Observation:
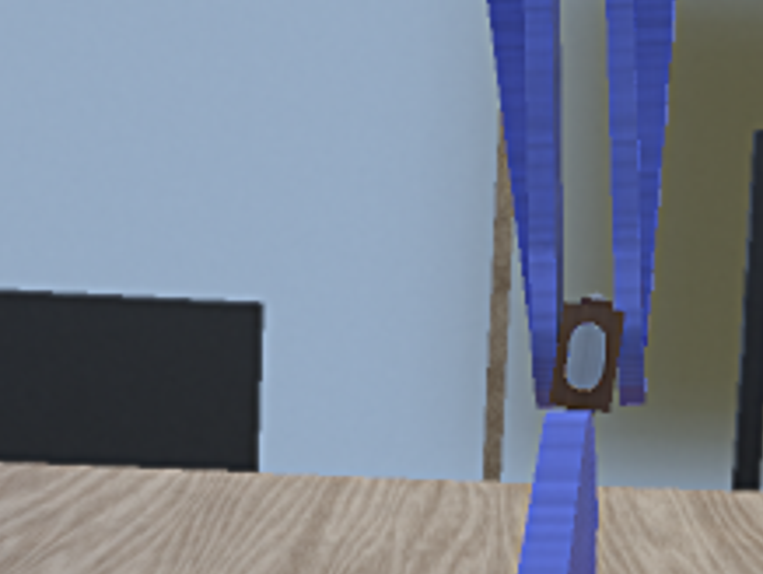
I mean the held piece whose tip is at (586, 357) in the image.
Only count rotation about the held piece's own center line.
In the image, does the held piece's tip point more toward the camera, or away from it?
Toward
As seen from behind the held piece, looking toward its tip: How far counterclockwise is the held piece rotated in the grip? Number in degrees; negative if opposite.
11.1
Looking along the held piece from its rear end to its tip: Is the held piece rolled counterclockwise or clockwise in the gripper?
Counterclockwise
